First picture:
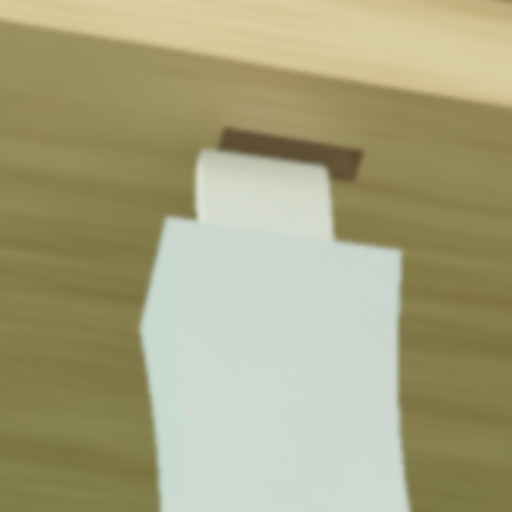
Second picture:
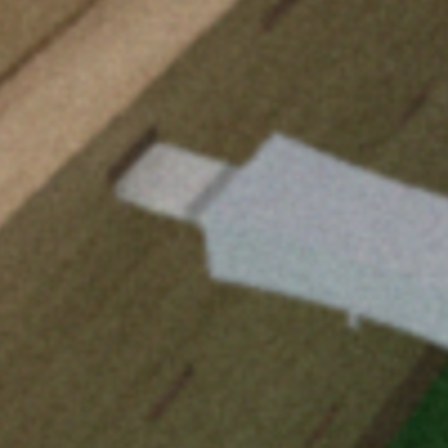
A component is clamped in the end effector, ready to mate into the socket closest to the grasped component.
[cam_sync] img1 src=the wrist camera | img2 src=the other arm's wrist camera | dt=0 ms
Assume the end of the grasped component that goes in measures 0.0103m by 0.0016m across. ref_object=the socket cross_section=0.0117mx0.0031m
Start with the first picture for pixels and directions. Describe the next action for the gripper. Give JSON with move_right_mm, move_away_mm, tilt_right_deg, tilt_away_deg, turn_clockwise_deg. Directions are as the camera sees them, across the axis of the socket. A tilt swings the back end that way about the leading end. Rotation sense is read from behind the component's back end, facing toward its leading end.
{"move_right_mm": 2.3, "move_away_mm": 0.6, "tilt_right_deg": 2, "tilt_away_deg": -1, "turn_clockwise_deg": 2}
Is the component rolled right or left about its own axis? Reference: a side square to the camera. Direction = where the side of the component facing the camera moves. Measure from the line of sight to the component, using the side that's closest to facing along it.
Right
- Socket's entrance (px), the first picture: (289, 154)
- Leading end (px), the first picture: (261, 166)
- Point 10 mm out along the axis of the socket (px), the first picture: (297, 227)
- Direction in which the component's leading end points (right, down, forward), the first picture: [0.04, -0.76, 0.65]
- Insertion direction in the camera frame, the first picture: [0.02, -0.74, 0.68]
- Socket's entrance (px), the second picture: (133, 154)
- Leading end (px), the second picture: (136, 169)
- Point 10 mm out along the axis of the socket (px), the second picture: (199, 172)
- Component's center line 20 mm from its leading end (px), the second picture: (272, 213)
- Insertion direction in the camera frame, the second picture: [-0.91, -0.27, 0.31]
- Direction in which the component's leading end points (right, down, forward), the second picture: [-0.91, -0.30, 0.30]
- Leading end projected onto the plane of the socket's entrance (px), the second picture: (123, 165)
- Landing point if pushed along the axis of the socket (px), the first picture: (260, 152)
